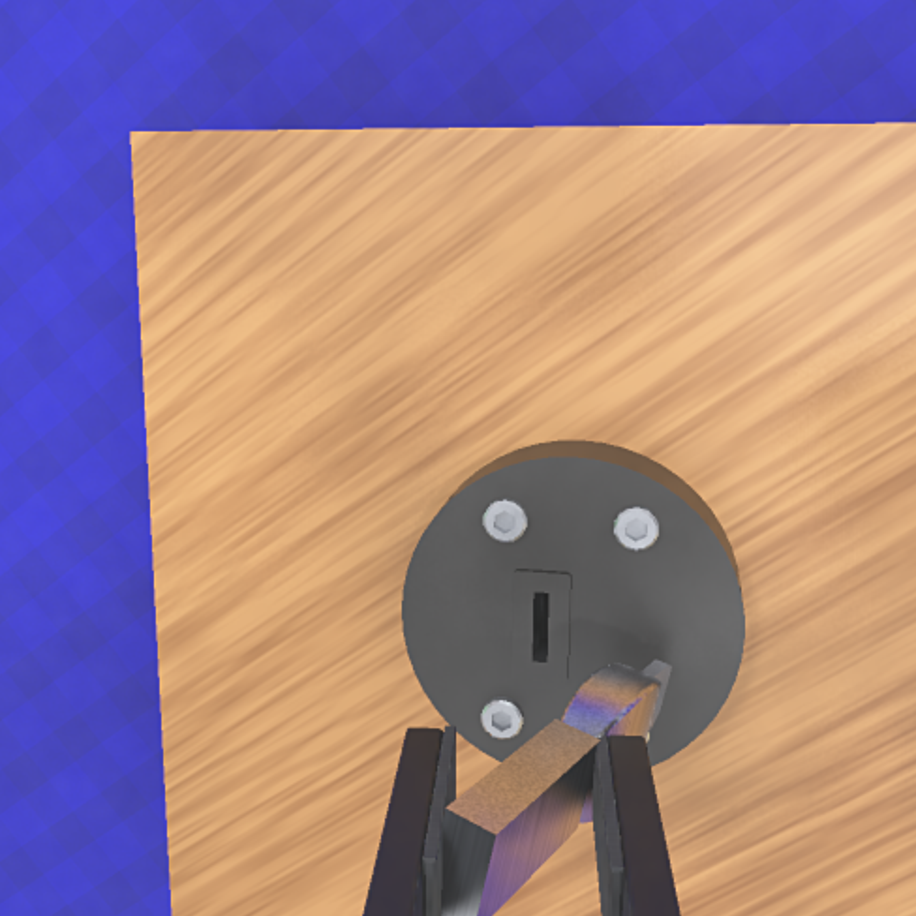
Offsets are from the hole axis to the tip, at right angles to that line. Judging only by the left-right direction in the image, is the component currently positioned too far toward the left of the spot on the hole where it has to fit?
No
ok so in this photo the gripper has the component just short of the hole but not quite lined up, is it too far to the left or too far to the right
too far to the right
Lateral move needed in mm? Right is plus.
-19.9 mm
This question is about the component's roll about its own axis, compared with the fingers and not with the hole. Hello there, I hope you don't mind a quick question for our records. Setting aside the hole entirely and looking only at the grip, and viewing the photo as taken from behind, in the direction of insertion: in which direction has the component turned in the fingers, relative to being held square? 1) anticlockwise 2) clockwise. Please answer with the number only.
2
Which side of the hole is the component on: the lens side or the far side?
the far side
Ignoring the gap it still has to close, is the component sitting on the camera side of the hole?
No
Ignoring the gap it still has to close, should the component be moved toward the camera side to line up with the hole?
Yes
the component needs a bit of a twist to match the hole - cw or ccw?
ccw
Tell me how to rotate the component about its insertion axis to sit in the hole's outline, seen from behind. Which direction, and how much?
Counterclockwise, 12 degrees
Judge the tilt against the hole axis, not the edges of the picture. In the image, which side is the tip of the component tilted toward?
Right
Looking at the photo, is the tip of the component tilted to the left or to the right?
To the right.
